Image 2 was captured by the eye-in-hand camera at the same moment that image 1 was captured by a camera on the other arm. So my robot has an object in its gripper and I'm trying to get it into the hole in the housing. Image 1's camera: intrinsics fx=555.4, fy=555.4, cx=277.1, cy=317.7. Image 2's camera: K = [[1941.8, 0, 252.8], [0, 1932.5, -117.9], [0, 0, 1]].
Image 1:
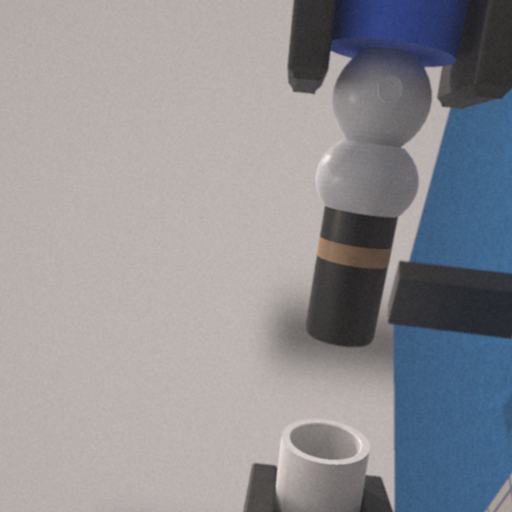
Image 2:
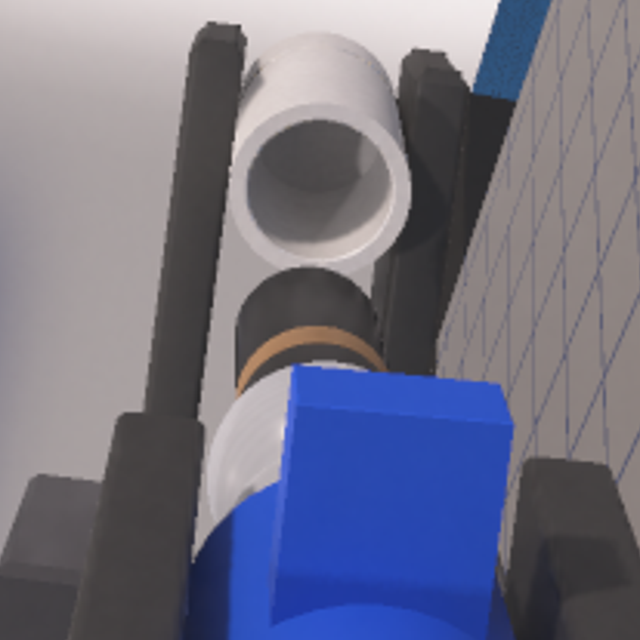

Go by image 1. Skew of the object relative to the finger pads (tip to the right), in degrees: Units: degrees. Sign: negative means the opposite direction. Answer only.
-2
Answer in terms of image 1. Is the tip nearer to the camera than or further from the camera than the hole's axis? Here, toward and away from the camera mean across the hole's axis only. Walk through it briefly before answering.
Image 1: tip at (338, 335), hole at (325, 440)
Image 2: tip at (306, 332), hole at (319, 191)
Let g be the gap along the axis, d the offset away from image 1's camera, and s the offset to the right in image 1
s ≈ -0.2 mm
In image 1 it looks 16.0 mm out along the axis: 0.88 g + 0.48 d = 16.0
In image 2 it looks 10.3 mm out along the axis: 0.31 g - 0.92 d + 0.25 s = 10.3
Solving: g = 20.5 mm, d = -4.3 mm
Answer: Nearer
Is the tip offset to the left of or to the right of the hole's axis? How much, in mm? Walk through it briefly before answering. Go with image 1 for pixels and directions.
Tip at (338, 335), hole at (325, 440)
Gap along the axis ≈ 20.6 mm
Pushed straight in, it lands at (322, 452)
Its miss has a component of 1.0 px to the left
Scale that way ≈ 5.95 px/mm
Offset = 1.0 / 5.95 = 0.2 mm
Answer: Left, 0.2 mm
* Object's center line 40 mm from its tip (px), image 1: (389, 54)
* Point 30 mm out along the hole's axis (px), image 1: (348, 270)
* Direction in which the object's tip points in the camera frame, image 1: [-0.14, 0.95, 0.29]
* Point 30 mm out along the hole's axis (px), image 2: (324, 326)
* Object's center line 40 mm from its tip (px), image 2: (341, 622)
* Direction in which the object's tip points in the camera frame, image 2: [-0.02, -0.16, 0.99]
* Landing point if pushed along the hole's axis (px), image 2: (305, 238)
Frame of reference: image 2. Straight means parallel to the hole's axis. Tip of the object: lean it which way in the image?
Right
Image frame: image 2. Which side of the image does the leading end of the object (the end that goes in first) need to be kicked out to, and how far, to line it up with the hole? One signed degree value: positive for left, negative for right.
-2°
